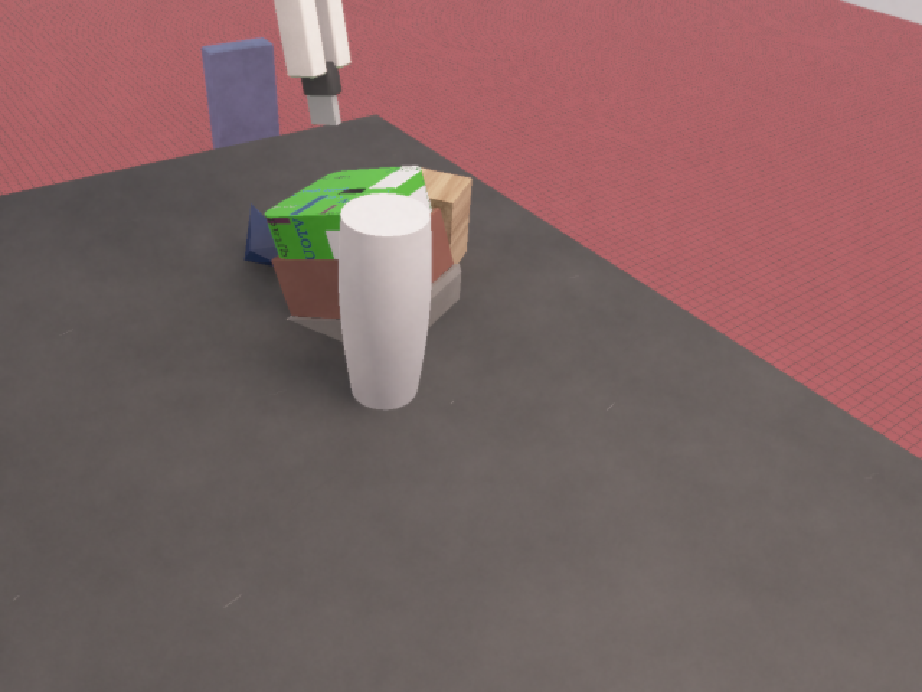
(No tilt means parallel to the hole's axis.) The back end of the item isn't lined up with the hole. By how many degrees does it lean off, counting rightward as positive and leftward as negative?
+7.3°

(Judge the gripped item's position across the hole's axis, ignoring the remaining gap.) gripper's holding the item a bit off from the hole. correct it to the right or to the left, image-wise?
to the right

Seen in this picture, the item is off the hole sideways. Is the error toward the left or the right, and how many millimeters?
Toward the left, 2.7 mm

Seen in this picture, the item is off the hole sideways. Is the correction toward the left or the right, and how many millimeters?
Toward the right, 2.7 mm
